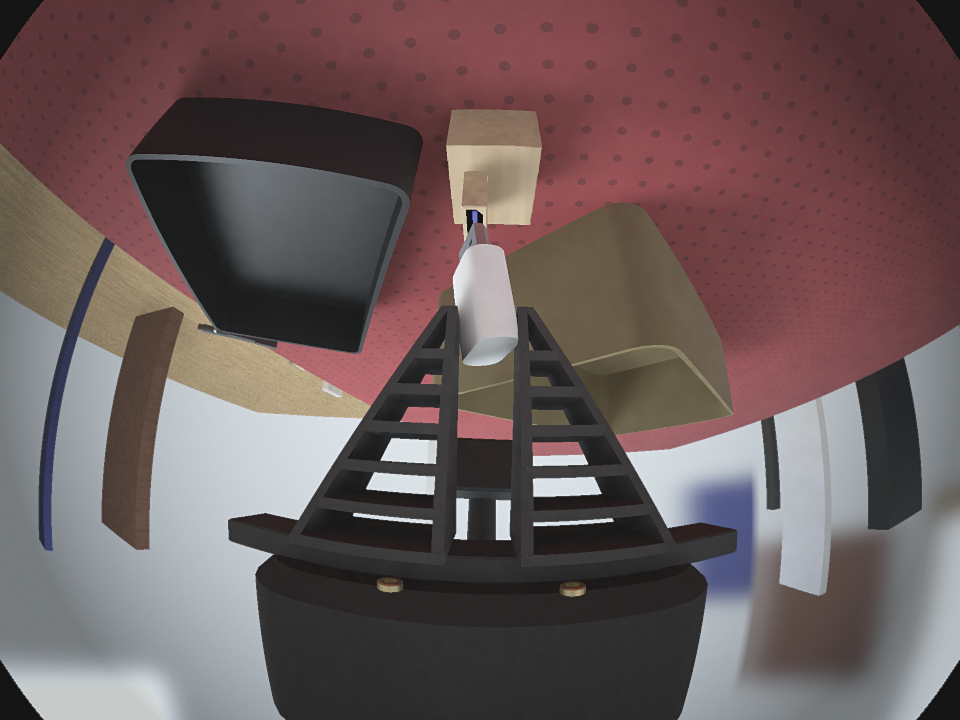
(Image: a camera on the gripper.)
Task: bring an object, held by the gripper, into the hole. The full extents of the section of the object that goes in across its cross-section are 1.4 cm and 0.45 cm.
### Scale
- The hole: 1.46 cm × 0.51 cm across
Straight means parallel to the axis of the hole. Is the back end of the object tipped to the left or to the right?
right
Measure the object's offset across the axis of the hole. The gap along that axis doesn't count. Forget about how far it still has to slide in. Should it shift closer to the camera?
No
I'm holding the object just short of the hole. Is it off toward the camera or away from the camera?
It's off toward the camera.
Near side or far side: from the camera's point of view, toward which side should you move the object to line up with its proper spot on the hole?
Far side
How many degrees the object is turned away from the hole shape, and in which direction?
19.4° clockwise
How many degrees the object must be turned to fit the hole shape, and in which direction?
19.4° counterclockwise
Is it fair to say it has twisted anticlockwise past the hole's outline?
No
